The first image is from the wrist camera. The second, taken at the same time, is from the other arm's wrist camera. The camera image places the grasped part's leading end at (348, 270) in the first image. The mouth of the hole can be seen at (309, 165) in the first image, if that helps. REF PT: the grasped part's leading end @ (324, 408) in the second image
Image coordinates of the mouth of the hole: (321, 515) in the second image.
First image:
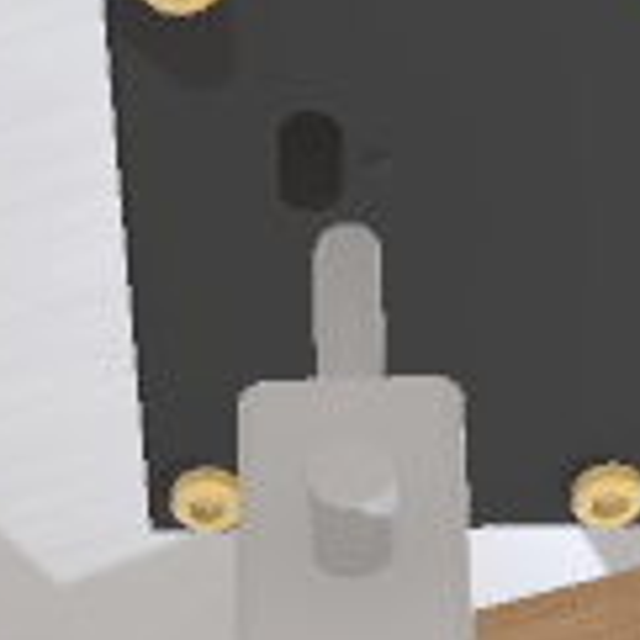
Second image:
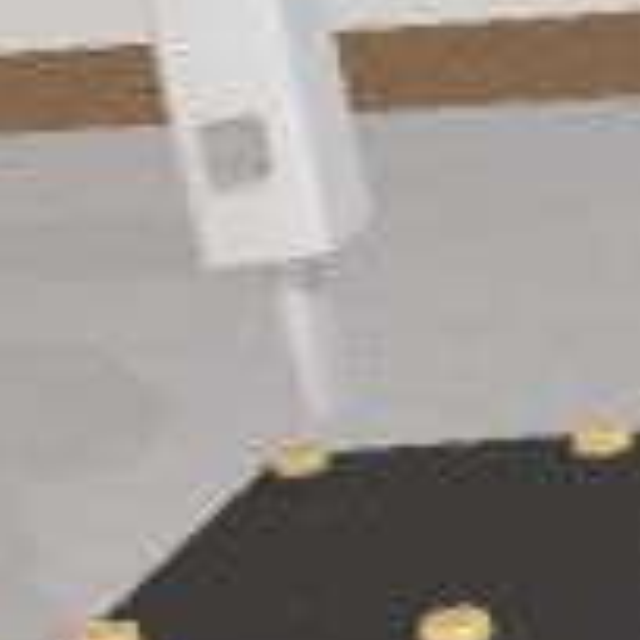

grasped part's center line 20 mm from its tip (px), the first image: (351, 481)
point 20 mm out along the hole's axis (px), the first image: (312, 361)
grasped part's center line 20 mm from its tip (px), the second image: (285, 228)
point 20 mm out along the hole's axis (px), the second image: (283, 338)
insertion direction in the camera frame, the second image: [0.22, 0.96, 0.20]
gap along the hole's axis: 11.8 mm
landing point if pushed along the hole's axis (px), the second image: (346, 512)
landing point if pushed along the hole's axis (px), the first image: (345, 157)
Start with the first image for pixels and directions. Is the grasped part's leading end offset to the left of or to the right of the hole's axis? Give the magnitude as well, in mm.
2.7 mm right
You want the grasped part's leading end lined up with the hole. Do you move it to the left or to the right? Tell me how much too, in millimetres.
2.7 mm left
